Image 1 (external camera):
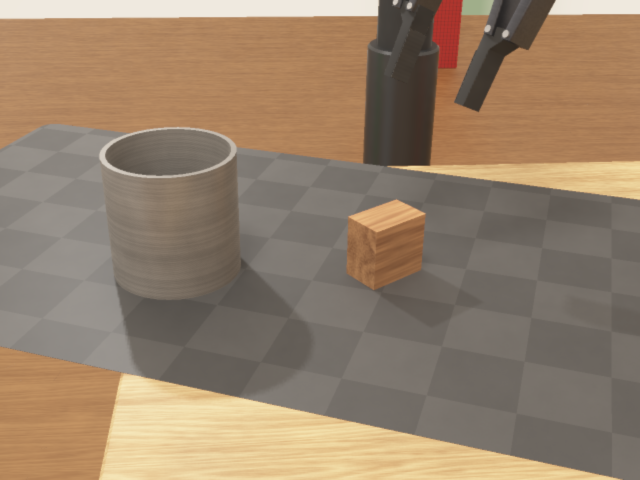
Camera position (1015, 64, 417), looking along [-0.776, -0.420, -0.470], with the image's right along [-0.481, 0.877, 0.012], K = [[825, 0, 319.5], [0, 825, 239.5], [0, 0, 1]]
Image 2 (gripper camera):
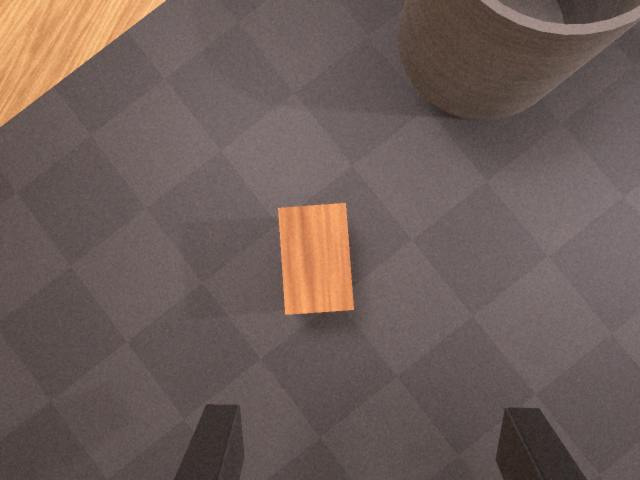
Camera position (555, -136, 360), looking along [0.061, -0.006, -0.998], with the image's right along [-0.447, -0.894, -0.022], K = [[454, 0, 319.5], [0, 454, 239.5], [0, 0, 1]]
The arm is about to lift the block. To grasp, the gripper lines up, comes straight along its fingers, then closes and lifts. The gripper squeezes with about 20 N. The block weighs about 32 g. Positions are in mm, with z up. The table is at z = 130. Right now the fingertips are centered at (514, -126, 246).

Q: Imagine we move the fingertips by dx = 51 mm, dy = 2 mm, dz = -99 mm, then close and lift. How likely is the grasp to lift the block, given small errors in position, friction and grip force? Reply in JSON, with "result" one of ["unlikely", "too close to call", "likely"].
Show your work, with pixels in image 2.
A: Open fingertips: (231, 257) and (365, 258)
Their height above the table: 17 mm
Way in: clear.
The fingers overlap it by 33 mm from their tips.
Width at the pads: 28 mm
Once gripped, the pads press on it head-on.
Weight: about 32 g
Center of mass: (317, 259)
The pads can hold that.
Answer: {"result": "likely"}

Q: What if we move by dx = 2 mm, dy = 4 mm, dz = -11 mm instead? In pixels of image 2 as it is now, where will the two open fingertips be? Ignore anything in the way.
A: (235, 416) and (469, 418)
